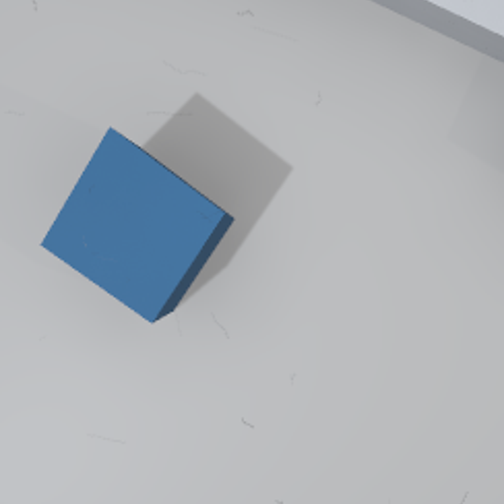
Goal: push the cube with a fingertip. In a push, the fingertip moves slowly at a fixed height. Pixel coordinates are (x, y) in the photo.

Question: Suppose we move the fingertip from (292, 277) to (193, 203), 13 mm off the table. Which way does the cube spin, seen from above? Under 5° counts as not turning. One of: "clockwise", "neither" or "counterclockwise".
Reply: counterclockwise
